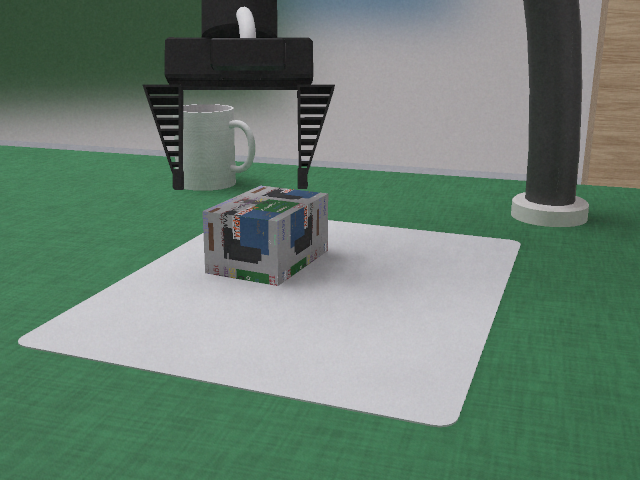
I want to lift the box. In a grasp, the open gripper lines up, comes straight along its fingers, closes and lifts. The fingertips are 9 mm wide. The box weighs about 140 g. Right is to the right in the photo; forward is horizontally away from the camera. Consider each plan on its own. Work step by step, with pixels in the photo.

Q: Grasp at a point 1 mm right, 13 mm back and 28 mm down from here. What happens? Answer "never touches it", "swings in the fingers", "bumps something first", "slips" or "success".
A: Open fingertips: (183, 222) and (298, 221)
Their height above the table: 59 mm
Way in: clear.
The fingers overlap it by 5 mm from their tips.
They meet a corner or a slope.
That's too steep for friction to hold.
Answer: slips

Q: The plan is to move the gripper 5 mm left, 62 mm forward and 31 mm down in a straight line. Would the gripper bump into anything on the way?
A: Path of the gripper's tip: (240, 188) to (242, 203)
Height above the table: 87 mm to 57 mm
After 53 mm, a finger hits the box at (296, 200).
Answer: Yes.

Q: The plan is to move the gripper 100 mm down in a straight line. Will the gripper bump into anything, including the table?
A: Path of the gripper's tip: (240, 188) to (243, 290)
Height above the table: 87 mm to -12 mm
After 48 mm, a finger hits the box at (298, 209).
Answer: Yes

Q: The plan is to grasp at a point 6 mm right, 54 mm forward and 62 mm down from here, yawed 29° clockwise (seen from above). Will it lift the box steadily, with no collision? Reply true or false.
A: Open fingertips: (210, 228) and (300, 242)
Their height above the table: 26 mm
Way in: a finger hits the box at (313, 202).
Answer: false

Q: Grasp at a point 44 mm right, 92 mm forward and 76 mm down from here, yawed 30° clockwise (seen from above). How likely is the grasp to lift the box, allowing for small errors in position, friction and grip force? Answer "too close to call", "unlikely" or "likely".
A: Open fingertips: (251, 231) and (337, 245)
Their height above the table: 11 mm
Way in: clear.
The fingers overlap it by 30 mm from their tips.
Width at the pads: 78 mm
Once gripped, the pads press on it head-on.
Weight: about 140 g
Center of mass: (268, 232)
The pads can hold that.
Answer: likely

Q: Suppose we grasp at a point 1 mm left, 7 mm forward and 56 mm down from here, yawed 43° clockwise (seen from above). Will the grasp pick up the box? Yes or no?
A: Open fingertips: (204, 234) and (282, 256)
Their height above the table: 31 mm
Way in: clear.
The fingers overlap it by 36 mm from their tips.
Width at the pads: 84 mm
Once gripped, the pads press on it about 10° from head-on.
Weight: about 140 g
Center of mass: (268, 232)
The pads can hold that.
Answer: Yes
